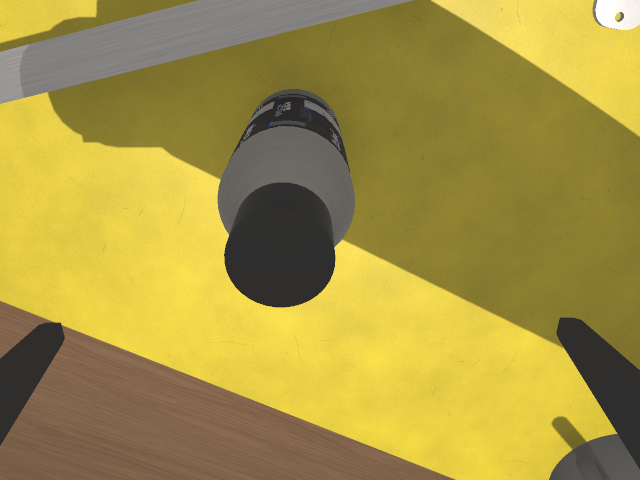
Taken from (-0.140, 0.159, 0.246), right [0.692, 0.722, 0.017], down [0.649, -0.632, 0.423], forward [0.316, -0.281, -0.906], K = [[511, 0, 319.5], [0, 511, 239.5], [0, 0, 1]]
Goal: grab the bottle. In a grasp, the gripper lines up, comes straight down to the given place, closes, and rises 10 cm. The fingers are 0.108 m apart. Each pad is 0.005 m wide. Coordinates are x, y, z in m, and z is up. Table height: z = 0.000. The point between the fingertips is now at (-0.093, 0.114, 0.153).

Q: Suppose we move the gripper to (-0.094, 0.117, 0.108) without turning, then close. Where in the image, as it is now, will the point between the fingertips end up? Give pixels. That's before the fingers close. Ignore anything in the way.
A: (317, 232)

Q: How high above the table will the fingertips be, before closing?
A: 0.108 m

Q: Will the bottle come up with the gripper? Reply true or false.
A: true
